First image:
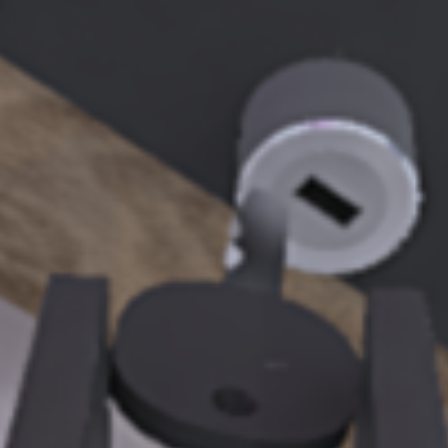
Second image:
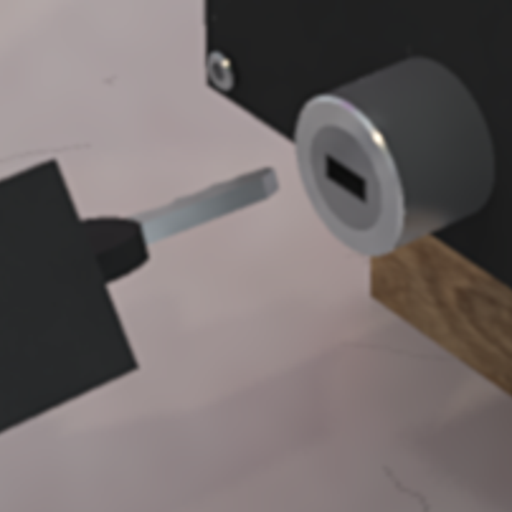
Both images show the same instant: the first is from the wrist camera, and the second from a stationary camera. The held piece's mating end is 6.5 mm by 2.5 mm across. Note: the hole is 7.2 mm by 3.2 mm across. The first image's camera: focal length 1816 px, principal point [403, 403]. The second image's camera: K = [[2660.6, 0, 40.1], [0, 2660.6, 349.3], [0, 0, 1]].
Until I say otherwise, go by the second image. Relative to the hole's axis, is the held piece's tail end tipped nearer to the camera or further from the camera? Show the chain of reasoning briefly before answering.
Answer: Tip at [272, 178]
20 mm back along its center line: [121, 236]
If it were straight, that would be at [127, 241]
The difference has a component of 4.1 px further from the camera
At about 4.14 px/mm, that's 4.1 / 4.14 = 1.0 mm
Its tail end leans asin(1.0 / 20) = 3° that way, so its tip points nearer to the camera
So: Further
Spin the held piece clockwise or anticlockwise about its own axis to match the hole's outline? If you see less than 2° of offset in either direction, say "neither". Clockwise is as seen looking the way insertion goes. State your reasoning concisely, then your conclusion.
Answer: Across its tip, its midline runs from [270, 167] to [275, 188]
Matched to the hole, that would run from [272, 169] to [272, 187]
So it's rolled about 25° anticlockwise
So: Clockwise
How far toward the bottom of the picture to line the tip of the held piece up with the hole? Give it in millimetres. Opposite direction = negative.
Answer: 3.3
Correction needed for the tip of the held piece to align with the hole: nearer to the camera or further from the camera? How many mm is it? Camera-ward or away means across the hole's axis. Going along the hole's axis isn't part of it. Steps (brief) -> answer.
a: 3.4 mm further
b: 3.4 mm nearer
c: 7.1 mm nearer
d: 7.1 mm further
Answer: The second image: tip at [272, 178], hole at [345, 178]
The first image: tip at [258, 199], hole at [328, 201]
Let g be the gap along the axis, d the offset away from the second image's camera, and s the offset downward in the second image
s ≈ -3.3 mm
In the second image it looks 7.5 mm out along the axis: 0.85 g + 0.53 d = 7.5
In the first image it looks -7.1 mm across the axis (right is positive): -1.0 d - 0.01 s = -7.1
Solving: g = 4.4 mm, d = 7.1 mm
So: c
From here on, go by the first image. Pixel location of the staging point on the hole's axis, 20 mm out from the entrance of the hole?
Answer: [331, 314]
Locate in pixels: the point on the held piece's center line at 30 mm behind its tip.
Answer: [235, 371]
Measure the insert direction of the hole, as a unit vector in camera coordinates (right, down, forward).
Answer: [-0.05, -0.63, 0.77]
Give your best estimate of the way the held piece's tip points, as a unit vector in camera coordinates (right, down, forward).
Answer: [0.00, -0.60, 0.80]
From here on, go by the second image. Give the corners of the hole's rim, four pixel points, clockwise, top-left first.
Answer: [325, 152], [366, 179], [366, 203], [325, 176]
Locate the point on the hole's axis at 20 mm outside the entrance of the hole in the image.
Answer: [200, 242]
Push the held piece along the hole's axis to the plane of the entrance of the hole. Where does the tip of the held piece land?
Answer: [303, 164]
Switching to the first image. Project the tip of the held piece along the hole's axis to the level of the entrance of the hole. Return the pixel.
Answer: [258, 176]
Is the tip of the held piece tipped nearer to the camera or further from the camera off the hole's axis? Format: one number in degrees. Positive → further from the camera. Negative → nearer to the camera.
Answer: 2
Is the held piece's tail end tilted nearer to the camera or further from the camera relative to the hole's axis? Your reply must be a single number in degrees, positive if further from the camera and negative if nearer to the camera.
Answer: -2
